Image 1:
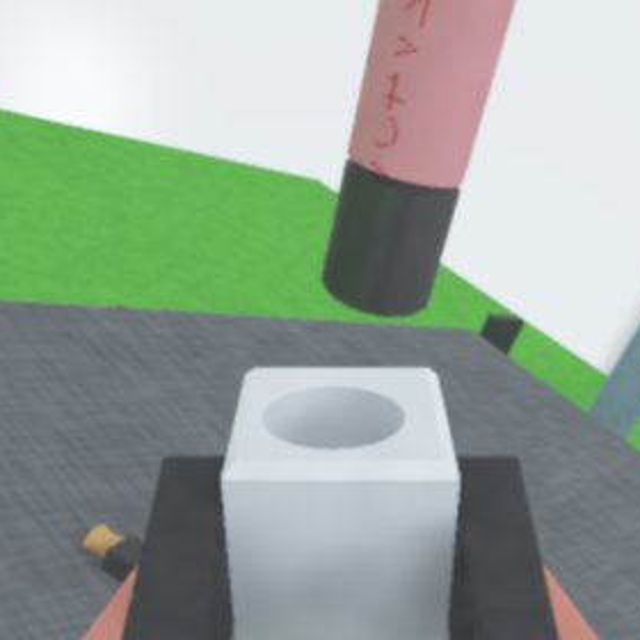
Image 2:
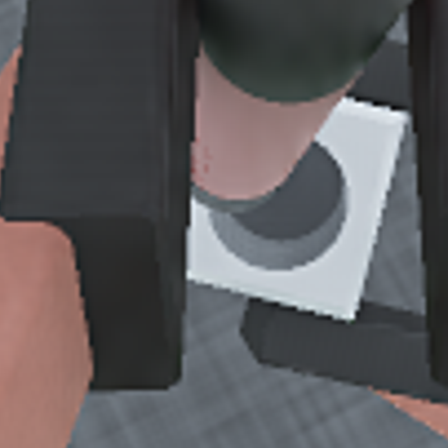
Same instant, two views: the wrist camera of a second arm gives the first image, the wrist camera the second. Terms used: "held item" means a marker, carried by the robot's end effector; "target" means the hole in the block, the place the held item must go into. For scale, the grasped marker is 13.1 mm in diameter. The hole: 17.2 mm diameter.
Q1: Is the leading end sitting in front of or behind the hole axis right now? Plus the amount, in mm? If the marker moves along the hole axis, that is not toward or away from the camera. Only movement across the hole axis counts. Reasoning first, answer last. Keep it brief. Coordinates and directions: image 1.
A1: Leading end at (372, 297), hole at (333, 416)
Gap along the axis ≈ 12.2 mm
Pushed straight in, it lands at (370, 393)
Its miss has a component of 23.0 px away from the viewer
Scale that way ≈ 3.5 px/mm
Offset = 23.0 / 3.5 = 6.6 mm
Answer: 6.6 mm behind
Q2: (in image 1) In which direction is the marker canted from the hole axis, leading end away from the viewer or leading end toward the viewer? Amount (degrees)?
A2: 2° away
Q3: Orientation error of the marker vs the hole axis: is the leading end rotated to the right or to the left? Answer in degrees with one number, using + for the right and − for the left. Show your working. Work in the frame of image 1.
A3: Leading end at (372, 297)
20 mm back along its center line: (418, 116)
If it were straight, that would be at (376, 109)
The difference has a component of 41.4 px to the right
At about 9.54 px/mm, that's 41.4 / 9.54 = 4.3 mm
Its rear end leans asin(4.3 / 20) = 12° that way, so its leading end points to the left
Answer: -12
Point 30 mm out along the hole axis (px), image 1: (331, 144)
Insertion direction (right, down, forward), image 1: [0.00, 0.82, 0.57]
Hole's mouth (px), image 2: (277, 200)
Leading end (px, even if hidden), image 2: (230, 156)
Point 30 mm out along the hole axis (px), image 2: (272, 227)
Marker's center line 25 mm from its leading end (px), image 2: (243, 123)
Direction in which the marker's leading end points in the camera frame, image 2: [-0.09, 0.20, 0.98]
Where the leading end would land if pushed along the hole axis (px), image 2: (235, 149)
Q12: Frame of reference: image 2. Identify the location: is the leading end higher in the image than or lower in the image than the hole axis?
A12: Higher
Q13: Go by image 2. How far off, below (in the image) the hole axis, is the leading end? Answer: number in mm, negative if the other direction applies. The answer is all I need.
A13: -6.1
